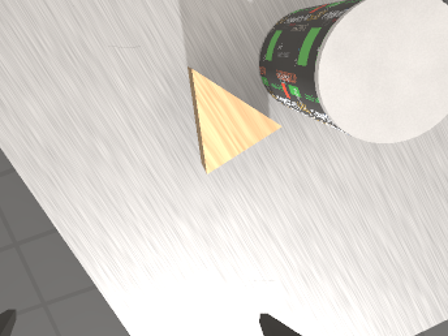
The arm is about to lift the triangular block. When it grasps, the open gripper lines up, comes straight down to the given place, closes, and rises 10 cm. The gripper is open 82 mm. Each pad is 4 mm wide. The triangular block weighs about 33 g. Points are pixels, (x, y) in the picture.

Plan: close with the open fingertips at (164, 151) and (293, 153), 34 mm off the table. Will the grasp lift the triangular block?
No.
